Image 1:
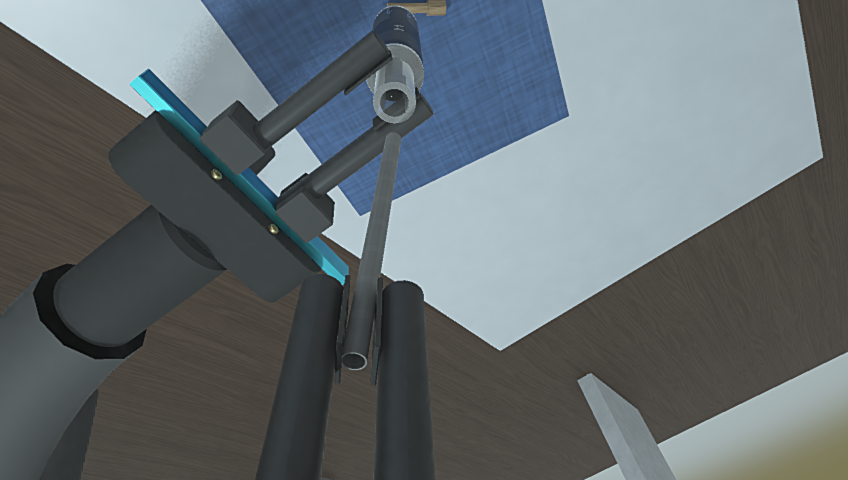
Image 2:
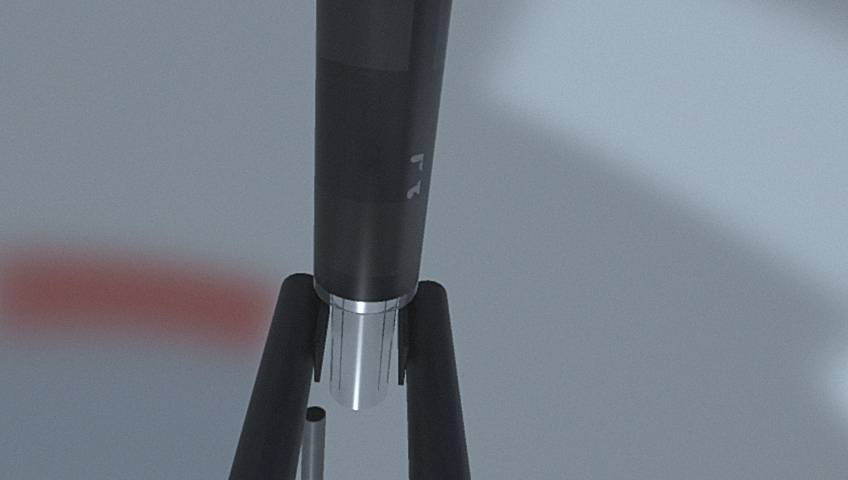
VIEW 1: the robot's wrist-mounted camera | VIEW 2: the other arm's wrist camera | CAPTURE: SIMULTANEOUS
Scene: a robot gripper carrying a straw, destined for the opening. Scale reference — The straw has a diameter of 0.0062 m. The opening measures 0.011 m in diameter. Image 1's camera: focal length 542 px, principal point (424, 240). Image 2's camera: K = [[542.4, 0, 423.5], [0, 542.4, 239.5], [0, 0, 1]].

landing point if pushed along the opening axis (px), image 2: (314, 410)
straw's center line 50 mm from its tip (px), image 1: (380, 210)
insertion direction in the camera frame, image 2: [0.11, -0.87, -0.48]
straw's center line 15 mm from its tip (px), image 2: (312, 457)
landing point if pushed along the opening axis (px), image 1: (393, 138)
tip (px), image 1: (393, 139)

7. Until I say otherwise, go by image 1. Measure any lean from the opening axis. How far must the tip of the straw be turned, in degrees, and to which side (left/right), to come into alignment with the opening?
4 degrees, left
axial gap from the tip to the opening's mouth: 1.3 mm
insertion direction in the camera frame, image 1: [-0.04, -0.55, 0.83]
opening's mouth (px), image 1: (394, 103)
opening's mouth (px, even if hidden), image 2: (359, 387)

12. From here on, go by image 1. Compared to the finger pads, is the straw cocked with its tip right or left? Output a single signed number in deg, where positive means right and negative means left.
4

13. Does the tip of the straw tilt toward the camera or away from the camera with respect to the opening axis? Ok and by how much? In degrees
toward, 4 degrees

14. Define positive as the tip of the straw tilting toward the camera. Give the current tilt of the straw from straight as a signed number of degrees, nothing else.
4
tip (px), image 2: (314, 414)

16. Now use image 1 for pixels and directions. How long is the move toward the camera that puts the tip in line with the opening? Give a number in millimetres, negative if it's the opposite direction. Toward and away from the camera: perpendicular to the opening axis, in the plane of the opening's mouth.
14.3

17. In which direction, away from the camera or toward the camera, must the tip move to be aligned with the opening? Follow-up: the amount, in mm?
toward, 14.3 mm
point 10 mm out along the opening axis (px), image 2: (357, 413)

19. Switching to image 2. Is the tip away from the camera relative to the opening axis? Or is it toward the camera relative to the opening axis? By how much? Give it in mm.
toward, 8.3 mm
